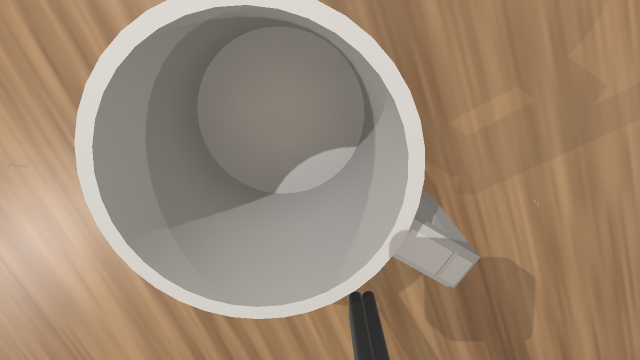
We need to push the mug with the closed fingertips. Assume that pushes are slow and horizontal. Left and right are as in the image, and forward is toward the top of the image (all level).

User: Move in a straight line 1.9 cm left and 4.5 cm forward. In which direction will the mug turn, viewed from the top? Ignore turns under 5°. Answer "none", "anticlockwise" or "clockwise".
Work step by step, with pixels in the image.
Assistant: The push goes from (361, 304) to (302, 175).
In the image, it goes mostly up.
The center of mass is at (290, 141). Projected to the push's height, it's at (287, 152).
The push's line passes through the center of mass.
Pushing up, through the center of mass, slides it with almost no turn.
Answer: none

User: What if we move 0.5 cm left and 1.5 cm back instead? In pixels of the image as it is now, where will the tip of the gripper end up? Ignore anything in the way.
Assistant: (345, 340)

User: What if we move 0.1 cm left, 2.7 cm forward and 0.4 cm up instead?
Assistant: (360, 237)

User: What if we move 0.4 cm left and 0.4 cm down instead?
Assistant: (346, 296)
